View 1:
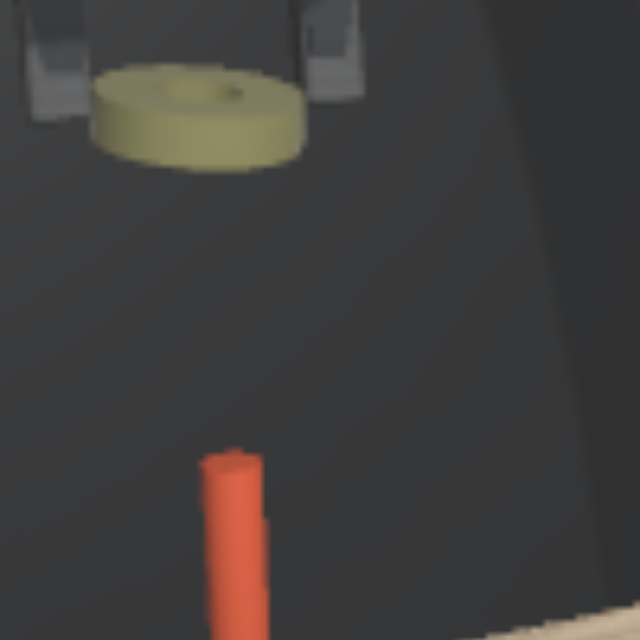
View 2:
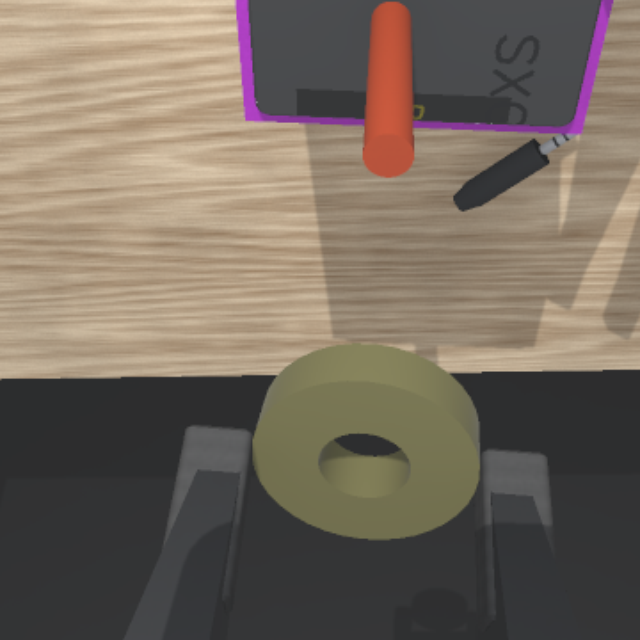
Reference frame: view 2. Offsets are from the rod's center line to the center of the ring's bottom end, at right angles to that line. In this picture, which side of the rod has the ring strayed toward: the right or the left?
It has strayed toward the left.

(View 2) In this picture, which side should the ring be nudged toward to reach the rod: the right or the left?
It should be nudged toward the right.

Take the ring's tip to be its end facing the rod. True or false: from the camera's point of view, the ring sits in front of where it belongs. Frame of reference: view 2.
False

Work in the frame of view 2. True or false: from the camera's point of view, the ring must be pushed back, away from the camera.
False

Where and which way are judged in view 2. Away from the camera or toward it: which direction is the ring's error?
Away from the camera.

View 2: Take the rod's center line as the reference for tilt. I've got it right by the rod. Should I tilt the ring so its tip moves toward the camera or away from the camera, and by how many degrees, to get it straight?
Tip toward the camera, 7°

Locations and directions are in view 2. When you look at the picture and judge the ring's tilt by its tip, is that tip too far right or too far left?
The tip is too far right.

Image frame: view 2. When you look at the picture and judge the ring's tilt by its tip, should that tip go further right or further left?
The tip should go further left.
